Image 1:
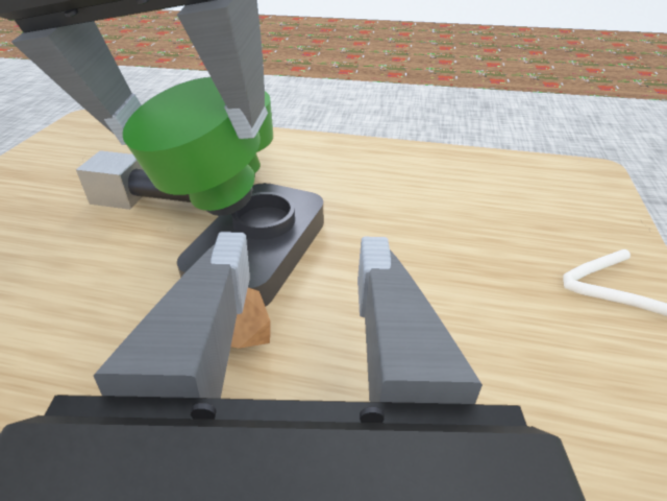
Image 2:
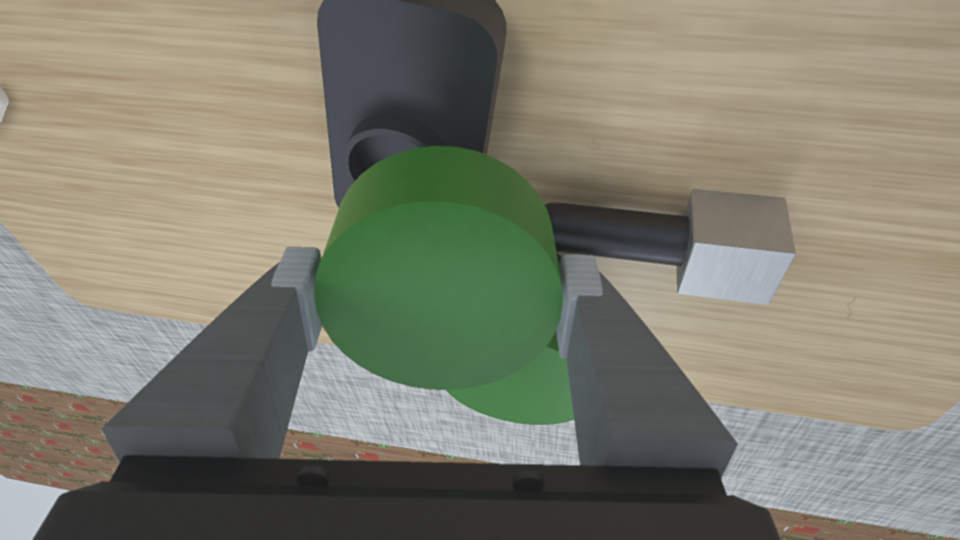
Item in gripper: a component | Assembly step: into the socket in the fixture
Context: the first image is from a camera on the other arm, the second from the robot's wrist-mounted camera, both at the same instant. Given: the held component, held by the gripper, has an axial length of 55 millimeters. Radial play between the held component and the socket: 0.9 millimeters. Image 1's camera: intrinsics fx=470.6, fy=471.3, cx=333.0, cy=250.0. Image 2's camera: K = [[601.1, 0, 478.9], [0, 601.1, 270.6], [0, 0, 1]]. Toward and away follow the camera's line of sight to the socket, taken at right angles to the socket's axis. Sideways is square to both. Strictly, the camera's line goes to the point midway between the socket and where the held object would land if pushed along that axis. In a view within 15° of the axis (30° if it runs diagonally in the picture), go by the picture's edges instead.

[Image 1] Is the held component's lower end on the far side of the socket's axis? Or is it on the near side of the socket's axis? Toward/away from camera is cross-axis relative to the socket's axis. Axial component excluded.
far side

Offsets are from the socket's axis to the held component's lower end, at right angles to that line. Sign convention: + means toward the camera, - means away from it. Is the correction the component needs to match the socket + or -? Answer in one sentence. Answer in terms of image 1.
The correction is +.

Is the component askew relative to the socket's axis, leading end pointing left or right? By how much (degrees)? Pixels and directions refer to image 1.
15 degrees right

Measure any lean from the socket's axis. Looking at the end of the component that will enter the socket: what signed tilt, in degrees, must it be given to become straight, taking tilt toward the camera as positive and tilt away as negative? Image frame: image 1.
6°

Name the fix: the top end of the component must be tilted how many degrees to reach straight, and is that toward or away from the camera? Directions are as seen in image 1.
6 degrees away from the camera
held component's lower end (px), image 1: (229, 198)
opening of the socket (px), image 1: (263, 208)
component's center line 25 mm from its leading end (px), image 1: (209, 162)
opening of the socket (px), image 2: (393, 174)
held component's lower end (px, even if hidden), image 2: (448, 188)
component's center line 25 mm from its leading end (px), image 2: (445, 234)
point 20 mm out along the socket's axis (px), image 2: (374, 217)
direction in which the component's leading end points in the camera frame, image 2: [0.00, -0.61, 0.79]
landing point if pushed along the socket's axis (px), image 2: (452, 179)
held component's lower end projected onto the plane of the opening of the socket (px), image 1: (230, 205)
